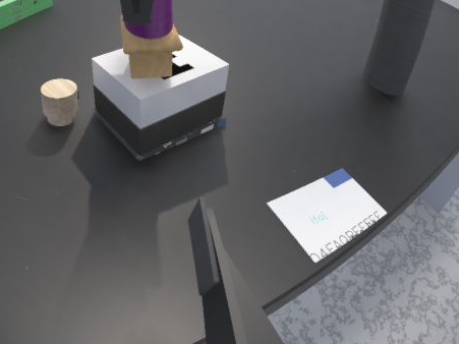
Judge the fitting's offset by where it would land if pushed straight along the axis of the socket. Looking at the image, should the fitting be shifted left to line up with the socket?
No

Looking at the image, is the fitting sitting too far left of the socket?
Yes

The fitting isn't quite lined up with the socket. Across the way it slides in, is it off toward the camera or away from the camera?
toward

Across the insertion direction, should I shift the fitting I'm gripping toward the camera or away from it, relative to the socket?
I should shift it away from the camera.

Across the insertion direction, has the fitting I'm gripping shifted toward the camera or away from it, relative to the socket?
It has shifted toward the camera.

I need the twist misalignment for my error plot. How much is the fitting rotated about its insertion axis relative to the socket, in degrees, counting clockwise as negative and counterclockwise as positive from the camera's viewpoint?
-30°

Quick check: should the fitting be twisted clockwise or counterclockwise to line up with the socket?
counterclockwise

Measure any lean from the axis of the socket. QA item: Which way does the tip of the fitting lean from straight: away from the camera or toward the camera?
The tip leans 3° toward the camera.
